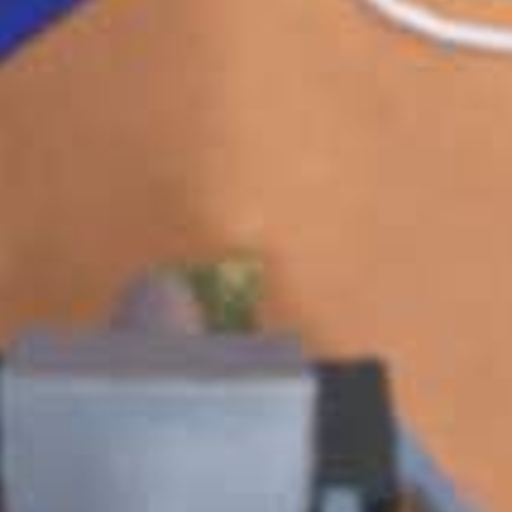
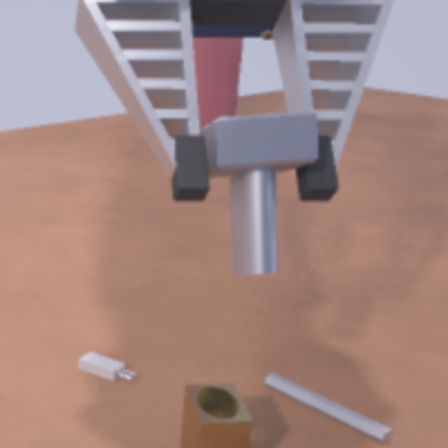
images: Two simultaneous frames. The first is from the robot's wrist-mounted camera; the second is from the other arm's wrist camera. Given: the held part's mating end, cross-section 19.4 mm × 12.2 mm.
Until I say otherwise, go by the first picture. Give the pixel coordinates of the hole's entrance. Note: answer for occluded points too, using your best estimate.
(209, 331)
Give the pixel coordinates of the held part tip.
(155, 342)
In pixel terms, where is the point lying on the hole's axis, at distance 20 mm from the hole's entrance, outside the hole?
(210, 335)
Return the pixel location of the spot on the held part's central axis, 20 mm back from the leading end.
(155, 410)
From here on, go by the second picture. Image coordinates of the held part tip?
(255, 273)
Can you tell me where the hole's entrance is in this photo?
(217, 402)
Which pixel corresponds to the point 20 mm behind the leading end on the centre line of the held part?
(253, 203)
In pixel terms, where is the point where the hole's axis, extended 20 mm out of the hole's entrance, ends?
(223, 347)
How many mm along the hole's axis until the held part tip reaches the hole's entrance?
44 mm
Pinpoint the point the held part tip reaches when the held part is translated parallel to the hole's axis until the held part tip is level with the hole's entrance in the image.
(239, 400)
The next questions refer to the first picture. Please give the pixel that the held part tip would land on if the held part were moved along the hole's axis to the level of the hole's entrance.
(165, 333)
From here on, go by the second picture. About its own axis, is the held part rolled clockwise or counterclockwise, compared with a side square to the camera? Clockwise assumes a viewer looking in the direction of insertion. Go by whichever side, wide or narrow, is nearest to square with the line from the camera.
Counterclockwise
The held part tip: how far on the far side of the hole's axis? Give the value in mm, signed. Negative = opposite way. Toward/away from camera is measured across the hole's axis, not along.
3
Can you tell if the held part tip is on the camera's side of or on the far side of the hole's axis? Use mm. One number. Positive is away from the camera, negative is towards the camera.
3
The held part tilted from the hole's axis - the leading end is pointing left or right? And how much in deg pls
Right, 8 degrees
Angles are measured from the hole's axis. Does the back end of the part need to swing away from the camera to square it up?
No
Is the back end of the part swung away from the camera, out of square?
Yes
